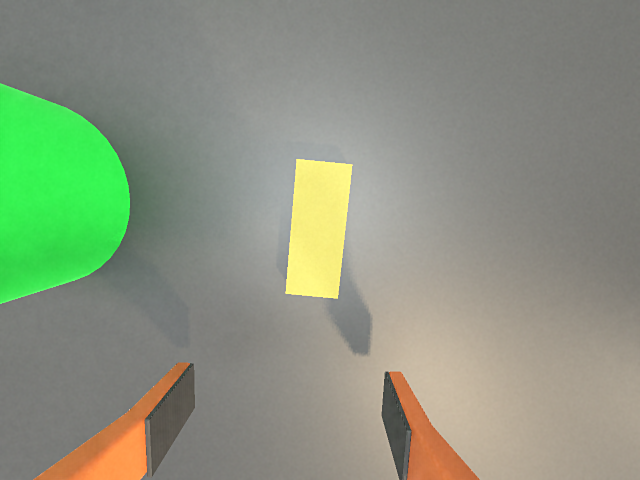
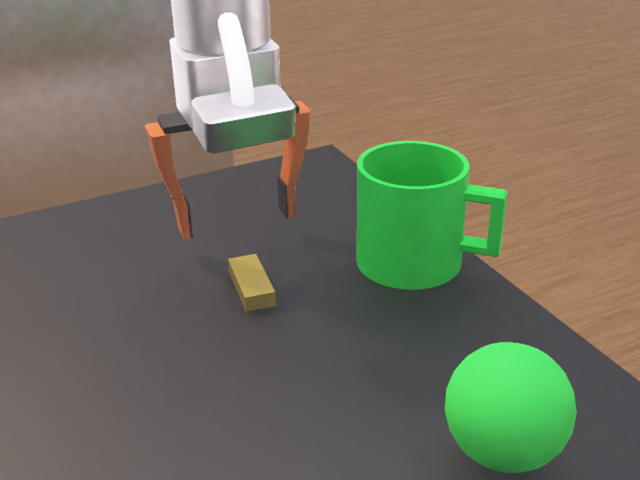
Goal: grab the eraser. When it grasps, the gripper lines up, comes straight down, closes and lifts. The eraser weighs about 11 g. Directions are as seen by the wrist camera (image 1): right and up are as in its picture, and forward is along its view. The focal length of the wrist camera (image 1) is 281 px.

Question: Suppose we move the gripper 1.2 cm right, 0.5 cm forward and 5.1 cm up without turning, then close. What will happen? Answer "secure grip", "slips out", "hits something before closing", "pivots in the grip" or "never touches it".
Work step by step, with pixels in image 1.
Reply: Open fingertips: (229, 254) and (408, 262)
Their height above the table: 0.8 cm
Way in: clear.
The fingers overlap it by 0.3 cm from their tips.
Width at the pads: 2.0 cm
Once gripped, the pads press on it head-on.
Weight: about 11 g
Center of mass: (318, 229), 1.2 cm horizontally from the middle of where it's gripped
The pads can hold that.
Answer: secure grip
